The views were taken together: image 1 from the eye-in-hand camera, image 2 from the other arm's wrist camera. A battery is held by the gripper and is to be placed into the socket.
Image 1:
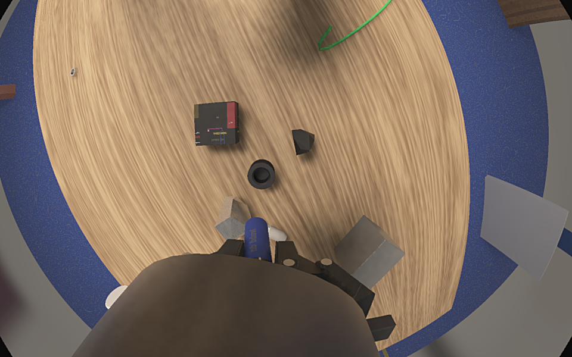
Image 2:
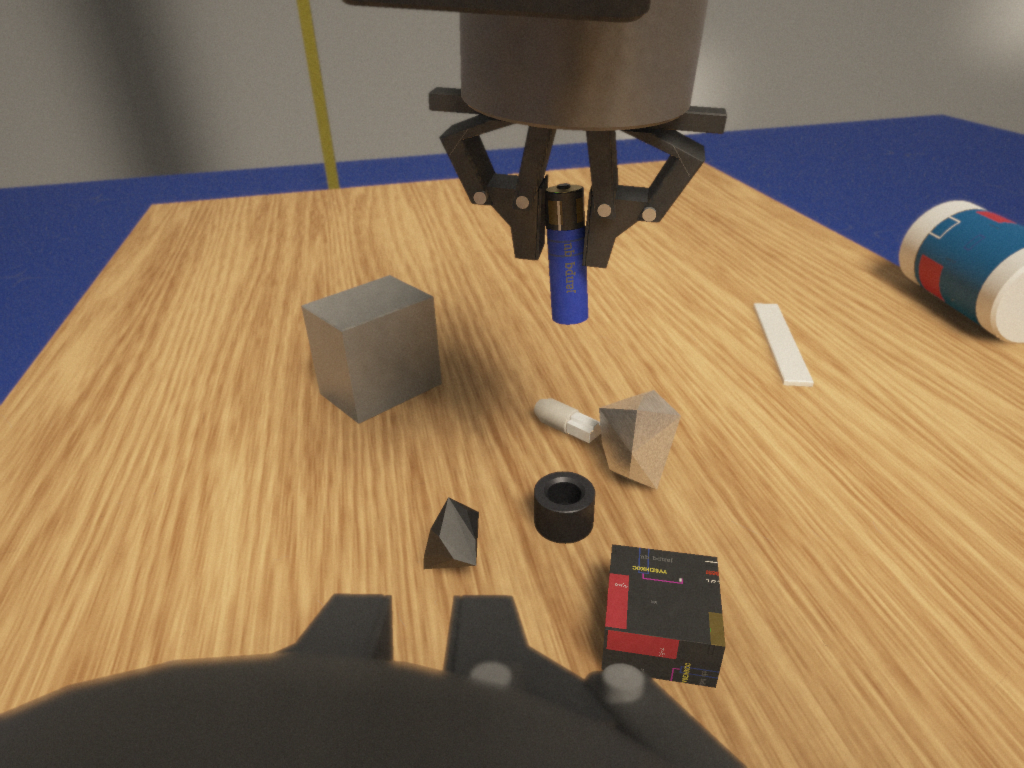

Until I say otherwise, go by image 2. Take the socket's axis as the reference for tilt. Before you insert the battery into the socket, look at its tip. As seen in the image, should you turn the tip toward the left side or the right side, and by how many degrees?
The left side, 4 degrees
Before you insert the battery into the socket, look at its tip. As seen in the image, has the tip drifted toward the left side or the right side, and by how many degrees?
The right side, 4 degrees
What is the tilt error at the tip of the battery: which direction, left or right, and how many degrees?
Right, 4°
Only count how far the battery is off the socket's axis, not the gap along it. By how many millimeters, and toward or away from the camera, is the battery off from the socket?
10.1 mm away from the camera.
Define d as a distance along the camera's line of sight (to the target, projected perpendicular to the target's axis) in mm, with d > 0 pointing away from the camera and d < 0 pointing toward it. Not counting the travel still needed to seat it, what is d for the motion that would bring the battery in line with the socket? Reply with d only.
-10.1
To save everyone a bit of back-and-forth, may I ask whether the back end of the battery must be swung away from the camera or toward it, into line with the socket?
Toward
